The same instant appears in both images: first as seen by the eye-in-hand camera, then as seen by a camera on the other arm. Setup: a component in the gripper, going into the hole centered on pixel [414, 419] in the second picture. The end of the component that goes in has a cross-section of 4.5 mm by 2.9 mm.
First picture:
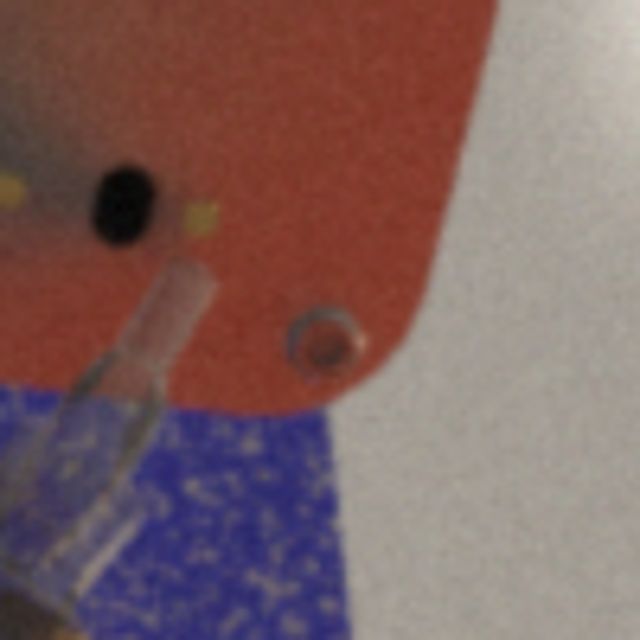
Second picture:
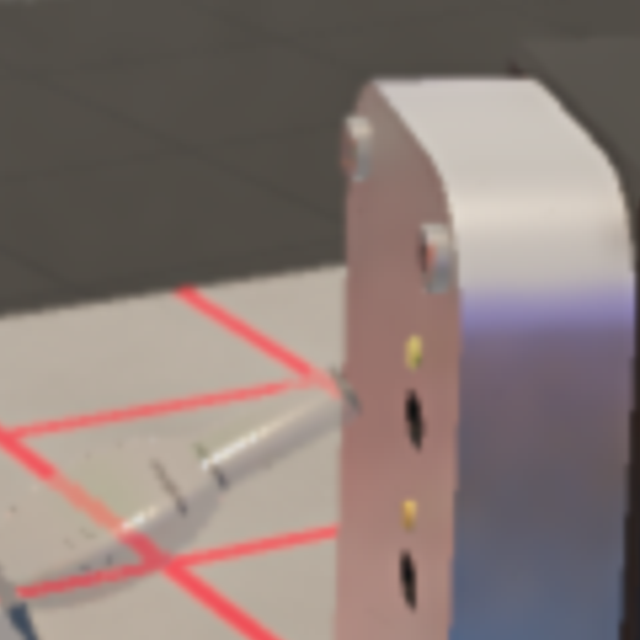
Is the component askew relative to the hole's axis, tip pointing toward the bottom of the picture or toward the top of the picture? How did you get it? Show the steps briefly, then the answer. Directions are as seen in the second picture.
Tip at (344, 389)
20 mm back along its center line: (76, 538)
If it were straight, that would be at (38, 403)
The difference has a component of 136.5 px toward the bottom of the picture
At about 15.78 px/mm, that's 136.5 / 15.78 = 8.7 mm
Its rear end leans asin(8.7 / 20) = 26° that way, so its tip points toward the top of the picture
Answer: up

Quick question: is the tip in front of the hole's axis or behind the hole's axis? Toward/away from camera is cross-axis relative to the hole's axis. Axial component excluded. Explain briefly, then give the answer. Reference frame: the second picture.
The second picture: tip at (344, 389), hole at (414, 419)
The first picture: tip at (182, 289), hole at (123, 206)
Let g be the gap along the axis, d the offset away from the second picture's camera, and s the offset downward in the second picture
s ≈ -2.2 mm
In the second picture it looks 4.5 mm out along the axis: 0.98 g + 0.21 d = 4.5
In the first picture it looks 5.5 mm out along the axis: 0.37 g - 0.92 d - 0.11 s = 5.5
Solving: g = 5.4 mm, d = -3.6 mm
Answer: in front

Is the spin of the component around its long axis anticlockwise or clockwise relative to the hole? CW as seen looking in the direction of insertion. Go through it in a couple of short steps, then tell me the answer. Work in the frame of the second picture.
Across its tip, its midline runs from (328, 370) to (361, 408)
Matched to the hole, that would run from (331, 379) to (358, 398)
So it's rolled about 20° clockwise
Answer: clockwise

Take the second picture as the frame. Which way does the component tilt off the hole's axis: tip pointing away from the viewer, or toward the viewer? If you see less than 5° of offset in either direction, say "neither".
neither

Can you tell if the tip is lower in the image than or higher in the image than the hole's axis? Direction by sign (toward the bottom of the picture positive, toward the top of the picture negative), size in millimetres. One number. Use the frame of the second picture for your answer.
-2.2

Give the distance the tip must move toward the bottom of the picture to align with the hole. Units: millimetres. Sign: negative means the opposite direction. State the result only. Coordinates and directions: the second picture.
2.2

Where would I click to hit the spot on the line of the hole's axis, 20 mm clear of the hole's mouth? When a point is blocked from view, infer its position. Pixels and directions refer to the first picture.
(166, 344)

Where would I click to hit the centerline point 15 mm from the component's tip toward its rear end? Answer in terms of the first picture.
(97, 428)

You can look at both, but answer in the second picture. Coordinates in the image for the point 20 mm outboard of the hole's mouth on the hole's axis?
(115, 434)

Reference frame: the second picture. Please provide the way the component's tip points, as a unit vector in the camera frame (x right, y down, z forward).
[0.83, -0.44, 0.34]

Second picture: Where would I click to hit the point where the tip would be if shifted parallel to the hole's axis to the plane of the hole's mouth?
(424, 385)

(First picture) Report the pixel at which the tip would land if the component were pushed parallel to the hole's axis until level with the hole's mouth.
(170, 254)

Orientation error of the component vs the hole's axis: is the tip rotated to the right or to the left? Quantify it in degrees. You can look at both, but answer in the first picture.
26° right

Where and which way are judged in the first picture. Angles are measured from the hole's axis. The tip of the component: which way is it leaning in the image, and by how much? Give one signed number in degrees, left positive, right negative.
-26°

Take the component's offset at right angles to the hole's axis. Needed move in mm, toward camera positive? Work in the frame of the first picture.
3.8 mm

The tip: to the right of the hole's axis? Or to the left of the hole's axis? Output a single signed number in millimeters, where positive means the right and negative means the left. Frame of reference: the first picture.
1.7
